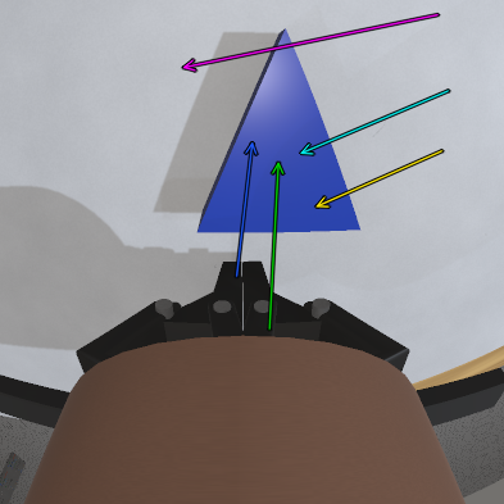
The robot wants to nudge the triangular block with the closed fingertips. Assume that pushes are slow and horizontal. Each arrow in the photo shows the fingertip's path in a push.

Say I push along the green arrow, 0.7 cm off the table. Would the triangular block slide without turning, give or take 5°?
Yes
